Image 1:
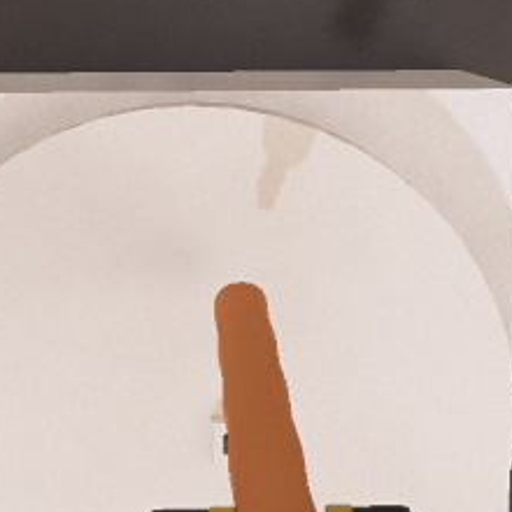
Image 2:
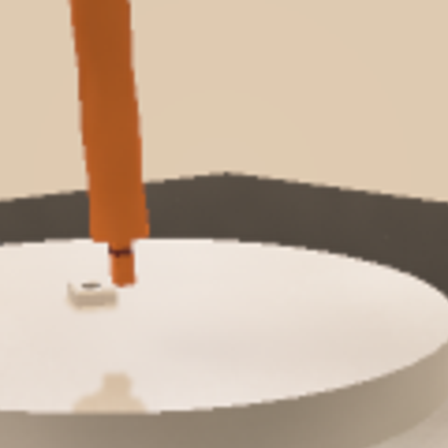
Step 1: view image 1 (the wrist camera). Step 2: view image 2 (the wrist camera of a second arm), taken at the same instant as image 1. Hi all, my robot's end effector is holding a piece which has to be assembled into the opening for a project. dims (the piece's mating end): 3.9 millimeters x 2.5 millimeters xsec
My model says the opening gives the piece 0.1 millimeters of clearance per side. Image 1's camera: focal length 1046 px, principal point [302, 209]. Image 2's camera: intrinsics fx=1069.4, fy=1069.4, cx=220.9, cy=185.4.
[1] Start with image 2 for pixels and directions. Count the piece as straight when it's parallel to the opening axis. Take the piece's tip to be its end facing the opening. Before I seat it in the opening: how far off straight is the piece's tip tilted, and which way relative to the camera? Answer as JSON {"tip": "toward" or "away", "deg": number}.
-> {"tip": "toward", "deg": 2.9}
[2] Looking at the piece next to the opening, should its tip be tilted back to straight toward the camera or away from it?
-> Its tip should be tilted back away from the camera.
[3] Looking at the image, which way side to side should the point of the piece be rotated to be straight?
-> Left
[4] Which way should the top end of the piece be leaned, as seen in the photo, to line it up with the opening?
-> Right
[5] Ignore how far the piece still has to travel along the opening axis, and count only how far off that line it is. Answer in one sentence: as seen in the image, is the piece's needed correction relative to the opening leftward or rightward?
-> Its needed correction is leftward.
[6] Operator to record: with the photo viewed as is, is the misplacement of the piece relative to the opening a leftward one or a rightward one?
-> Rightward
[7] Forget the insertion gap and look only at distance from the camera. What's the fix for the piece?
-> Move it away from the camera.
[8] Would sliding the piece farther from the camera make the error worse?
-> No
